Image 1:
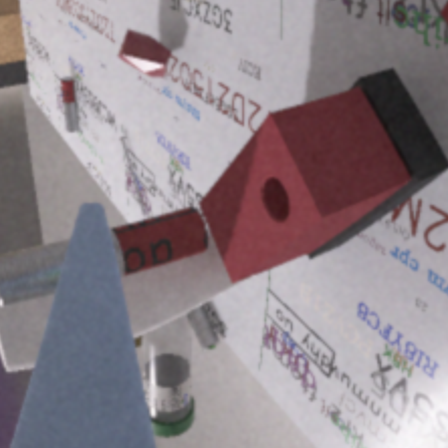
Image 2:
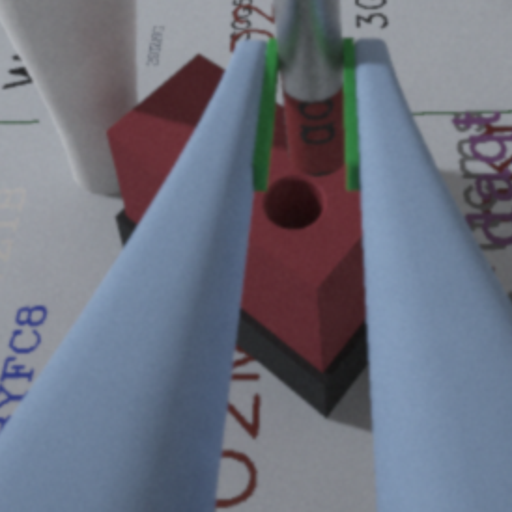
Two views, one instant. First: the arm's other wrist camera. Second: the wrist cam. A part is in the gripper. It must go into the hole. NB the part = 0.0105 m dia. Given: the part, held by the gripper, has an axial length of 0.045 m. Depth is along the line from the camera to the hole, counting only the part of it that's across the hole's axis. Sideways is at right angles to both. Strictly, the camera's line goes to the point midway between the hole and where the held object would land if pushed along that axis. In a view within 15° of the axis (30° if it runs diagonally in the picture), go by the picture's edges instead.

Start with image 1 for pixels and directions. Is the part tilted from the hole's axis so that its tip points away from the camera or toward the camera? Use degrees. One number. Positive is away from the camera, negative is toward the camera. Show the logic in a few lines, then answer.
If it were straight, the part would be seen about 67° from end-on
It's seen about 69° from end-on
Its back end leans 69 - 67 = 2° away from the camera, so its tip points toward the camera
Final answer: -2
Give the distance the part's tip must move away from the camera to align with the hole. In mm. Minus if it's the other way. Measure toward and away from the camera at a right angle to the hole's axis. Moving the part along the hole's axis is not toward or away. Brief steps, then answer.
Image 1: tip at (198, 228), hole at (274, 199)
Image 2: tip at (318, 153), hole at (294, 202)
Let g be the gap along the axis, d the offset away from image 1's camera, and s the offset downward in image 1
s ≈ 0.9 mm
In image 1 it looks 17.2 mm out along the axis: 0.86 g + 0.51 d = 17.2
In image 2 it looks 4.9 mm across the axis (right is positive): -0.54 d - 0.84 s = 4.9
Solving: g = 26.2 mm, d = -10.5 mm
Final answer: 10.5
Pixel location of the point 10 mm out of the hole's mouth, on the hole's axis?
(240, 210)
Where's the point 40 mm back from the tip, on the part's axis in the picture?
(13, 277)
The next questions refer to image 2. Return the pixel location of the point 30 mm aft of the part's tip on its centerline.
(308, 26)
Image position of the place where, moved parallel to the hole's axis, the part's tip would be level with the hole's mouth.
(323, 242)
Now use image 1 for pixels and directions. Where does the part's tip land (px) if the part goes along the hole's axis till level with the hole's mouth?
(297, 195)
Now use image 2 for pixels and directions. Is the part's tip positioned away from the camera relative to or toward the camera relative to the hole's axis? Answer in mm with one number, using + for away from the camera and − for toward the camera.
-9.2
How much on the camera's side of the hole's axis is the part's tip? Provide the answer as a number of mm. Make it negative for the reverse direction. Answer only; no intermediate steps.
9.2
